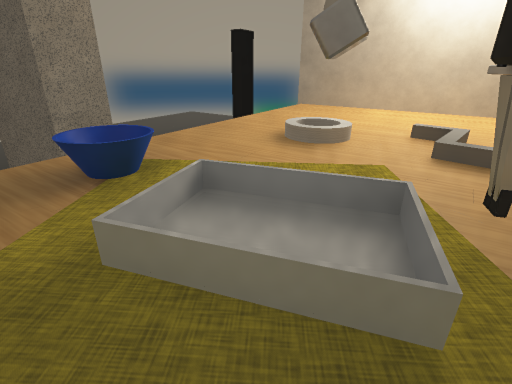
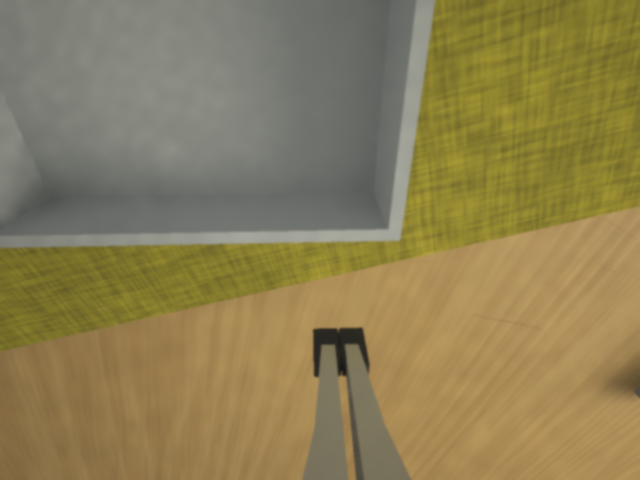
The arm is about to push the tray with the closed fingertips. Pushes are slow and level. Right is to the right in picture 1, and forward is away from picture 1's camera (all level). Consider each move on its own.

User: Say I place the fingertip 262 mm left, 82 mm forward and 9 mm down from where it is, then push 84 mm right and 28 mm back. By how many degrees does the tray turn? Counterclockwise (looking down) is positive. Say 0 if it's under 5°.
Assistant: -10

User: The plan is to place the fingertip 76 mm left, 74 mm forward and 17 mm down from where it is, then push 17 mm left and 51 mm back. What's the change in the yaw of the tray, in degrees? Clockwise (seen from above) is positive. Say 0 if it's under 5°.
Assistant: 12

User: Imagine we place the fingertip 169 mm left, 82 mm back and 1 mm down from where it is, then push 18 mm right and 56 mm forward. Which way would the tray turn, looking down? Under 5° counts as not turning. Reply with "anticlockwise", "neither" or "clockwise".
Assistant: neither
